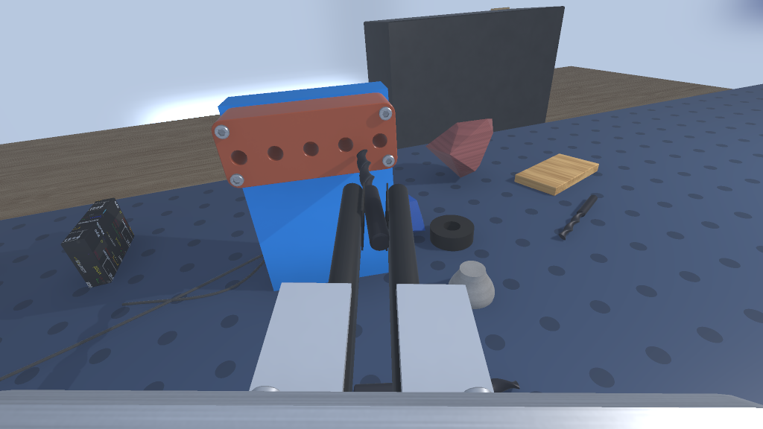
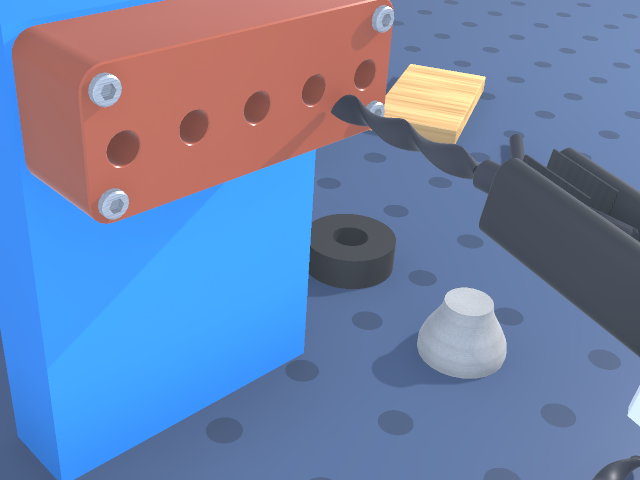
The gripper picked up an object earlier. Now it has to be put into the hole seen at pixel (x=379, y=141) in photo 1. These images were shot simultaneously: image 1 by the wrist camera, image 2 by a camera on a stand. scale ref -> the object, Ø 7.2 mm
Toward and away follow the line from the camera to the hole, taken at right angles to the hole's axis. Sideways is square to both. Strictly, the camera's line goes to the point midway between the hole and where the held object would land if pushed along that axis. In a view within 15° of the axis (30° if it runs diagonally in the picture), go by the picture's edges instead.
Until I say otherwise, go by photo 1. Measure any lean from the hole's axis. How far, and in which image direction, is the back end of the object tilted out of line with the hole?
2.4° to the left

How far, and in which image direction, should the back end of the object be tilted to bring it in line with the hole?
2.4° to the right

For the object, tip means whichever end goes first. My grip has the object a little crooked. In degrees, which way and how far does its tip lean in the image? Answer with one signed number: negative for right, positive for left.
-2.4°

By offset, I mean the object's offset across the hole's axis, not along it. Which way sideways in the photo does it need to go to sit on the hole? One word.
right

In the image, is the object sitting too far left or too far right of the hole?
Left

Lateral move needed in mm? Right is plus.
11.7 mm

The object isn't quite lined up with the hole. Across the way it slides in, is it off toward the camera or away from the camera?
away

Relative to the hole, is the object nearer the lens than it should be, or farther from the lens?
Farther

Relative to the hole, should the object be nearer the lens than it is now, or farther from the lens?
Nearer
